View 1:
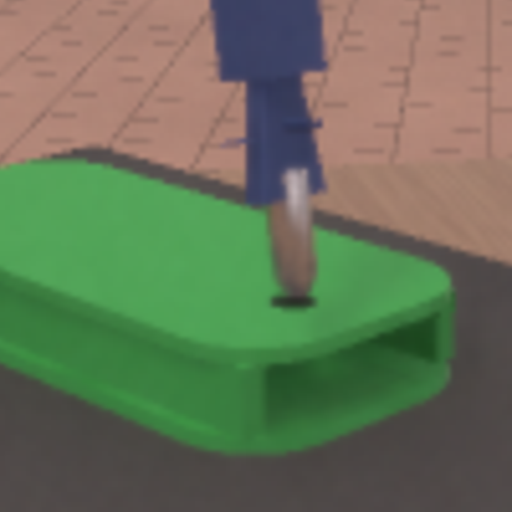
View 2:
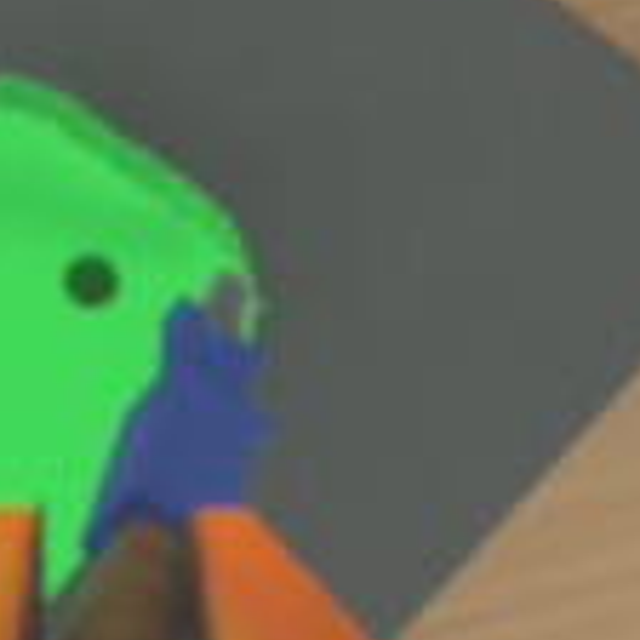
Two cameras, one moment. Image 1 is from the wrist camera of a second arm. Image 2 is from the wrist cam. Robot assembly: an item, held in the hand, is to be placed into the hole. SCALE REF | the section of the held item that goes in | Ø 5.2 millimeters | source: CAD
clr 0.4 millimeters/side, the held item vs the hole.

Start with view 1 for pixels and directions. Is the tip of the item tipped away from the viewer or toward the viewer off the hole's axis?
toward
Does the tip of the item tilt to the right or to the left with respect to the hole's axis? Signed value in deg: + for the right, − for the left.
6.7
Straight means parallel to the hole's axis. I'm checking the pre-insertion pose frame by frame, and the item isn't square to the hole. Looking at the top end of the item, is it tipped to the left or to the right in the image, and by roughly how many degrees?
To the left, about 6.7°
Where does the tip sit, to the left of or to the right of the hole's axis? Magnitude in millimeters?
right, 0.5 mm
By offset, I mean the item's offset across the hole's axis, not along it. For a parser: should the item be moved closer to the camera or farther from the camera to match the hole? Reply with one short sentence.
It should be moved farther from the camera.
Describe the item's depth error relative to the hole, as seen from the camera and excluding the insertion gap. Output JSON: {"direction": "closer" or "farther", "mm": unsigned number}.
{"direction": "closer", "mm": 14.1}
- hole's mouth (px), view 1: (292, 301)
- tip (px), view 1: (297, 294)
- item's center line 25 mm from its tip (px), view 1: (272, 71)
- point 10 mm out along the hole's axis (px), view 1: (293, 221)
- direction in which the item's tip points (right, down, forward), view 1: [0.11, 0.98, 0.15]
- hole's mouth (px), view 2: (91, 281)
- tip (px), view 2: (229, 282)
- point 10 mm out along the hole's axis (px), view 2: (85, 317)
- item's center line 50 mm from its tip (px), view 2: (138, 593)
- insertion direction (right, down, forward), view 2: [0.09, -0.27, 0.96]
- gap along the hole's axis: 5.9 mm
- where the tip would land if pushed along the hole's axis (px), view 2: (228, 262)
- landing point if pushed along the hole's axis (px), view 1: (296, 343)
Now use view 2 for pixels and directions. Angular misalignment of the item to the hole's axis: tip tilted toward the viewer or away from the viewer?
toward
